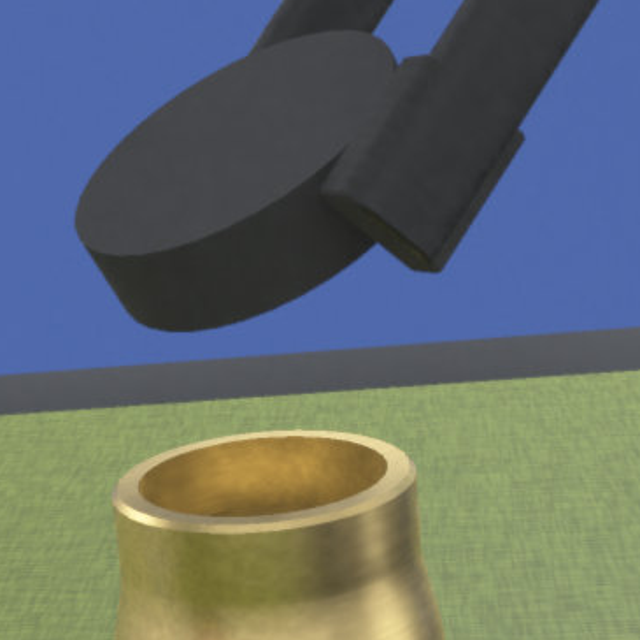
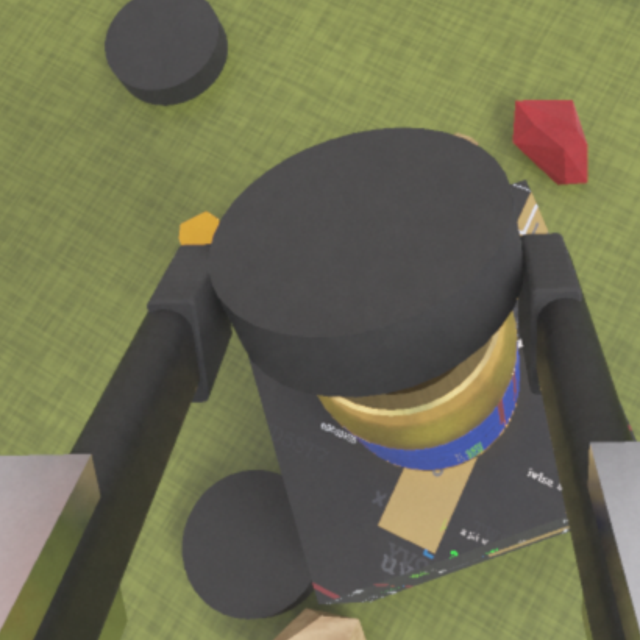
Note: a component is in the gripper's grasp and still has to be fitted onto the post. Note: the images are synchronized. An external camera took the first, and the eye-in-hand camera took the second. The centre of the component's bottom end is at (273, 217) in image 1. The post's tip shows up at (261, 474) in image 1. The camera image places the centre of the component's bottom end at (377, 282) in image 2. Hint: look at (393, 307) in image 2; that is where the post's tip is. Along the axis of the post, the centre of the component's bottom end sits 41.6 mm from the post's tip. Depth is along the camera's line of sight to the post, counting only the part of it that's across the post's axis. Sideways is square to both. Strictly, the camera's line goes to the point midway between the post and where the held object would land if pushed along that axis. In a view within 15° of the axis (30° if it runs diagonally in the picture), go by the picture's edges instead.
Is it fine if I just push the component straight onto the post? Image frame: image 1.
No. Tilt the component's top 22.3 degrees right and 18.3 degrees away from the camera, pivoting on its lower end. Move the component 5.6 mm left and 5.4 mm towards the camera. Then guide it straight on.
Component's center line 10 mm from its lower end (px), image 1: (244, 168)
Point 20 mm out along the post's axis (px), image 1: (250, 358)
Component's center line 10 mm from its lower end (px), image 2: (365, 244)
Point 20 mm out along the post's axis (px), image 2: (381, 281)
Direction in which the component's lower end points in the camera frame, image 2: [0.22, 0.72, 0.66]
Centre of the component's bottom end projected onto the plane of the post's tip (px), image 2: (404, 337)
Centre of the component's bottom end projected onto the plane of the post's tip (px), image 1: (294, 461)
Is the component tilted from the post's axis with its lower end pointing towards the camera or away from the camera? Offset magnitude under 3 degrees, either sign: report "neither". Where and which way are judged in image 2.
Towards
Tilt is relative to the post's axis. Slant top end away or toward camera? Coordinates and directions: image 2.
toward
